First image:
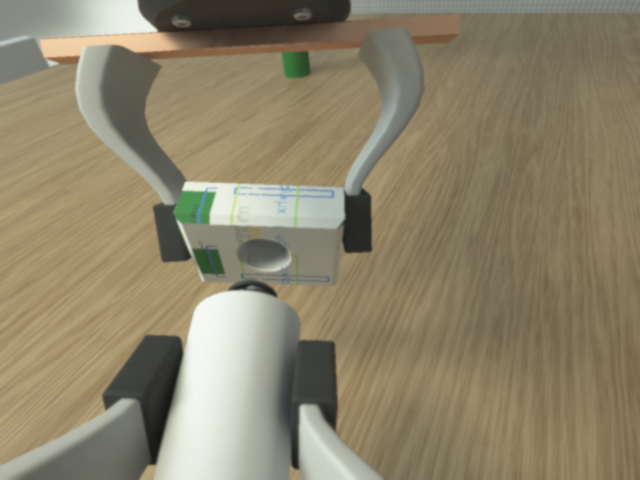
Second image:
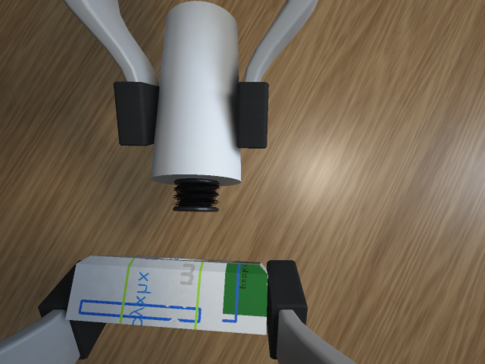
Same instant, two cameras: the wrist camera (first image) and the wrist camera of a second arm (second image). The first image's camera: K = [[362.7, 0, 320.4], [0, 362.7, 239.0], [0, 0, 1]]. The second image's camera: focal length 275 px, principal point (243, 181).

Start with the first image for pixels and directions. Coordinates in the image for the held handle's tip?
(252, 295)
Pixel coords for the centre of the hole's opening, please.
(264, 256)
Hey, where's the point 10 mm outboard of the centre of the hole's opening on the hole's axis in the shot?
(260, 281)
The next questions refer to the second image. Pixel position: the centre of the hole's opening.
(187, 259)
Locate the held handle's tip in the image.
(196, 211)
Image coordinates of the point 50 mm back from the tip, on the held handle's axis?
(201, 72)
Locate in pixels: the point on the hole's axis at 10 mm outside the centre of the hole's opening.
(190, 228)
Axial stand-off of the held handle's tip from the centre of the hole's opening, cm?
1.57 cm
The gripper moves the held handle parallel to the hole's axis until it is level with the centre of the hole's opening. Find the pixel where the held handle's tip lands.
(191, 259)
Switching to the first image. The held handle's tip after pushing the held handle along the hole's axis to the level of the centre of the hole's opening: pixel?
(259, 254)
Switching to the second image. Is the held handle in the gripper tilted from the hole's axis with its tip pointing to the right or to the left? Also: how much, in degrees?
Right, 3.4°
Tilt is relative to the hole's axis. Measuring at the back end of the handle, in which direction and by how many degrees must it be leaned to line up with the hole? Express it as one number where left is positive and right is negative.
-3.4°
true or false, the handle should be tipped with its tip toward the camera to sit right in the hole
true
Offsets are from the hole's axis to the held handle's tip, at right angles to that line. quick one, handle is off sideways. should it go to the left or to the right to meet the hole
to the left
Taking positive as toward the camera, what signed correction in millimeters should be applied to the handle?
-1.2 mm
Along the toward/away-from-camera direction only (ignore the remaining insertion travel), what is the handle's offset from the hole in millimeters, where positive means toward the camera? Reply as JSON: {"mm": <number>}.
{"mm": 1.2}
